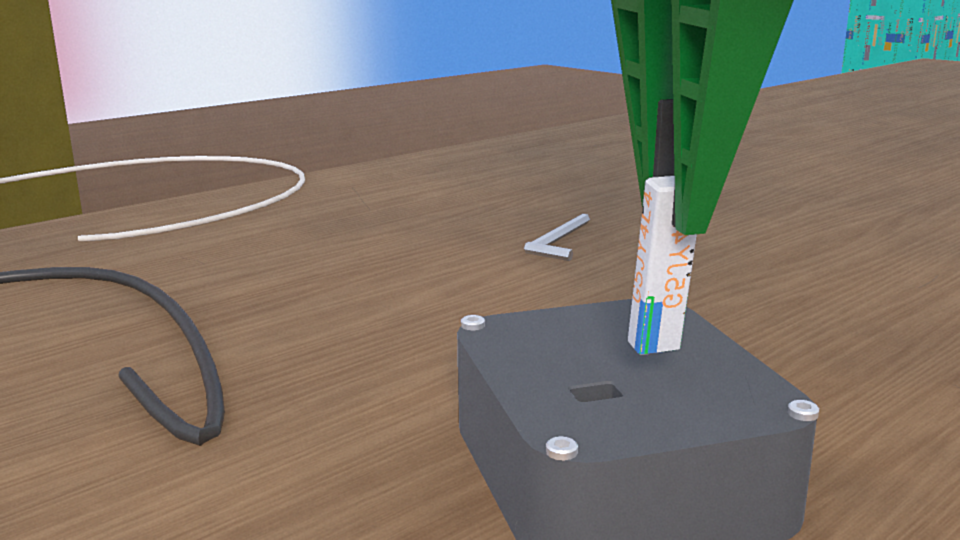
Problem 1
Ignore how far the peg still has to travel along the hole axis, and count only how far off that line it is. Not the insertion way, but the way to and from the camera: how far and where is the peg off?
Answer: 4.7 mm too far from the camera

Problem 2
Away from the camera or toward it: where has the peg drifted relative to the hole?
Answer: Away from it

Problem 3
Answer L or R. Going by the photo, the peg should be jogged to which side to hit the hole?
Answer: L

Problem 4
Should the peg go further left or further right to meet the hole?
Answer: left

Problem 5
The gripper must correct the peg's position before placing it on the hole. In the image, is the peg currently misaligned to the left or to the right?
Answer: To the right

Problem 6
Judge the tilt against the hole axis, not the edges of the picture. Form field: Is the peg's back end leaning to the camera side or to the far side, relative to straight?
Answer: The back end leans 7° to the camera side.

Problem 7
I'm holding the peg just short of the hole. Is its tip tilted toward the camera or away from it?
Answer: Away from the camera.

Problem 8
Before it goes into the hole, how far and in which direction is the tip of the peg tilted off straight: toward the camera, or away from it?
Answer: 7° away from the camera

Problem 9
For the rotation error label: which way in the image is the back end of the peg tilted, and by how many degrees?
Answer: Right, 3°

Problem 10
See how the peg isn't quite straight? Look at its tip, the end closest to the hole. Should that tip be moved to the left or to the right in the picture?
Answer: Right

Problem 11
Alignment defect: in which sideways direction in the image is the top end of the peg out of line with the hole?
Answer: Right
